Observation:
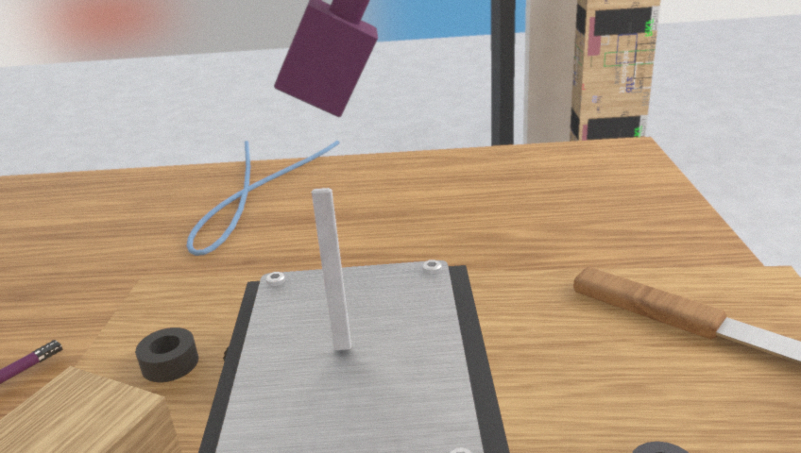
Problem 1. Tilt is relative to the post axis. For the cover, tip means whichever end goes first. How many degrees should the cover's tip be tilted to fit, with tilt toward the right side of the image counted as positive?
30°
